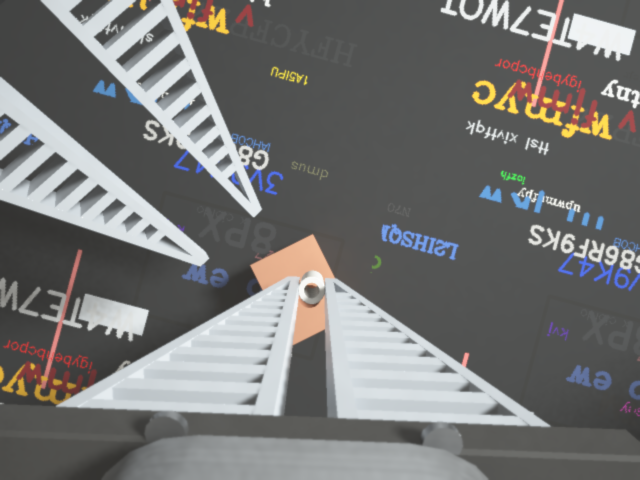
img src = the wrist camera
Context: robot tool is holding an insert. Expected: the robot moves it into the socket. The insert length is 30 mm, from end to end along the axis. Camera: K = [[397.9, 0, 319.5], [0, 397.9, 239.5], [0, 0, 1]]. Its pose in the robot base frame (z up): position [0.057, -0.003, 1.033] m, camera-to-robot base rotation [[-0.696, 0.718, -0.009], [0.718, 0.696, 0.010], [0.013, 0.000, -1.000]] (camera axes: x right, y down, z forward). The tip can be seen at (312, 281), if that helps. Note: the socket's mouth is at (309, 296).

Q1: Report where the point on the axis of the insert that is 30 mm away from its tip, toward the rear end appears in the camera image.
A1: (311, 290)
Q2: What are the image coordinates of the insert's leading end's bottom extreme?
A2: (312, 292)
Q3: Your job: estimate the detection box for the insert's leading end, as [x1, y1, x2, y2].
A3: [301, 270, 323, 292]
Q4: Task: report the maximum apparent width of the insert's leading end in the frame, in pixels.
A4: 22 px
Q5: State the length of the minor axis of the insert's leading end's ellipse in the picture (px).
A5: 22 px
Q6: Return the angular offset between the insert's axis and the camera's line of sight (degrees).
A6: 6°
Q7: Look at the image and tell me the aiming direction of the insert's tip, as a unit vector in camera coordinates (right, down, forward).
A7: [-0.01, 0.01, 1.00]
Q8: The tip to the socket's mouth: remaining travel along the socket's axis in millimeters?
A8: Unclear from nearly end-on: probably 3 to 21 mm. A look from the side would settle it.
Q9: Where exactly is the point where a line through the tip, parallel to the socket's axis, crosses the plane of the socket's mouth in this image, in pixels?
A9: (312, 279)
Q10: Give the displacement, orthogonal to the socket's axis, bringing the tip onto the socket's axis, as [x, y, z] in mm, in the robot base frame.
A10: [6.1, 4.4, 0.0]
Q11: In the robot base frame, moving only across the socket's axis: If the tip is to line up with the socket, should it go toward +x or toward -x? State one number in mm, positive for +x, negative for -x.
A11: +6
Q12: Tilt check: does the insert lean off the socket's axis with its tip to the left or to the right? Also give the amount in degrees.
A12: 0°
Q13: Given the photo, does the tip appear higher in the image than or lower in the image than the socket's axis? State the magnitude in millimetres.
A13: Higher, 7 mm
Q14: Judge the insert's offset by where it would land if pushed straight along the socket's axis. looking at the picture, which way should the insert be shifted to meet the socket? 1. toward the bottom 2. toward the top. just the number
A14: 1
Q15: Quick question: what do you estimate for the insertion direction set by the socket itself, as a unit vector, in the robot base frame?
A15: [0.00, 0.00, -1.00]
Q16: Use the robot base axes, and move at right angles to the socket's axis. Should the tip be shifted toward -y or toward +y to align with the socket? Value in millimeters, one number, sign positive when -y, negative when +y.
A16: -4
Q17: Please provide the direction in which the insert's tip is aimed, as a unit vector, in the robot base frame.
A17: [0.01, 0.01, -1.00]
